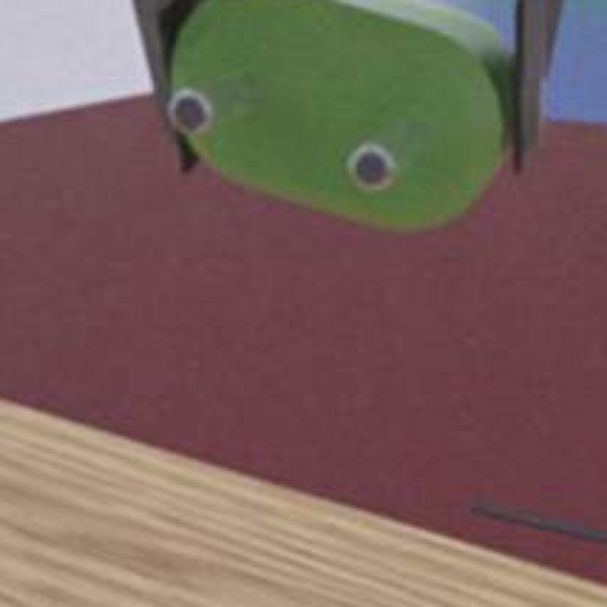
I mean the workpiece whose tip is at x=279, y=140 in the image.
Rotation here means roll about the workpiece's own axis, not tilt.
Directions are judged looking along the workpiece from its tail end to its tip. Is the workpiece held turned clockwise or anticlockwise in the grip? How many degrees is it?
Anticlockwise, 16°
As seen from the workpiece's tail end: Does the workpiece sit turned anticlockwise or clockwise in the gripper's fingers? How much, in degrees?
Anticlockwise, 16°
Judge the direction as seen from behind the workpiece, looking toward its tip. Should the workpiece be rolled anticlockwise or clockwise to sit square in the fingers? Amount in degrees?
Clockwise, 16°
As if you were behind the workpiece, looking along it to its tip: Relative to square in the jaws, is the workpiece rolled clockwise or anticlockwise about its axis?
Anticlockwise
